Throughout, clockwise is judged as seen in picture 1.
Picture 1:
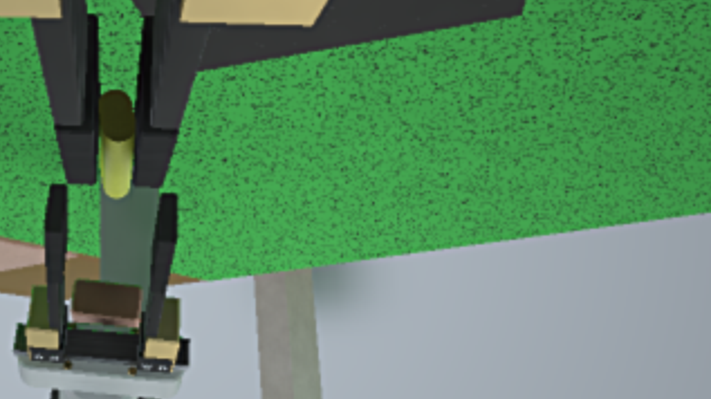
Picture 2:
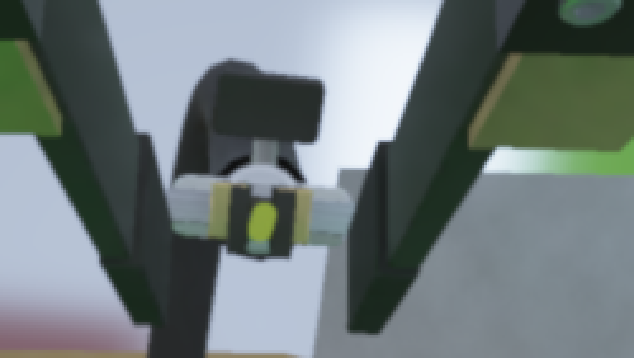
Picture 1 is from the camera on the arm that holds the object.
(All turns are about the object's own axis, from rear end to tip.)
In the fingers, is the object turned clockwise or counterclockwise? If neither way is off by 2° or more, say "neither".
Counterclockwise
